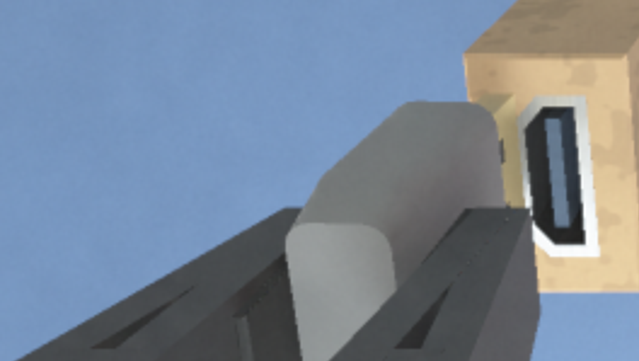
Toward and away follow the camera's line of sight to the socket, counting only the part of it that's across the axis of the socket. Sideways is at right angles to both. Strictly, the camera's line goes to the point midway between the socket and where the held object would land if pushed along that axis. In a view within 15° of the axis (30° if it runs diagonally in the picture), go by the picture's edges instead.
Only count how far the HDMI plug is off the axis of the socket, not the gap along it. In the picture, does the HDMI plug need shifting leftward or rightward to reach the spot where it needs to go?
It needs shifting rightward.

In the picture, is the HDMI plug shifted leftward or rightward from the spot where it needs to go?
It's shifted leftward.

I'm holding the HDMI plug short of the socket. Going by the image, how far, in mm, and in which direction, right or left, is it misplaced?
5.0 mm, left

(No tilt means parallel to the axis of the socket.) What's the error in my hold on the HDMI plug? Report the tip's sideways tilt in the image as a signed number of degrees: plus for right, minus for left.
1.6°

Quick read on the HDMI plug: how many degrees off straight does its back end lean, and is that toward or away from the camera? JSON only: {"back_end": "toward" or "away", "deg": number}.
{"back_end": "away", "deg": 1.7}

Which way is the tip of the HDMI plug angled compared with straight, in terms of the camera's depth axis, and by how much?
Toward the camera, 1.7°
